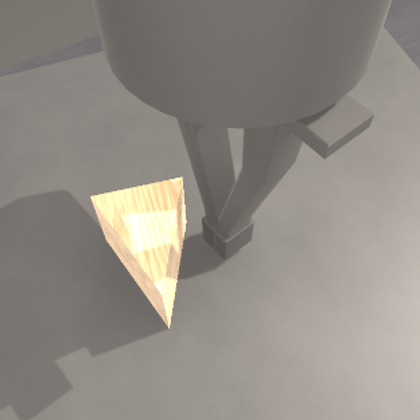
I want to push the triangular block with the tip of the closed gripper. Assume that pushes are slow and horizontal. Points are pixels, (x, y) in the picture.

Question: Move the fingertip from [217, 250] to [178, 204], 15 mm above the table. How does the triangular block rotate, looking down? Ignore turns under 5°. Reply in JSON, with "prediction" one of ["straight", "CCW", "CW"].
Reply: {"prediction": "CCW"}
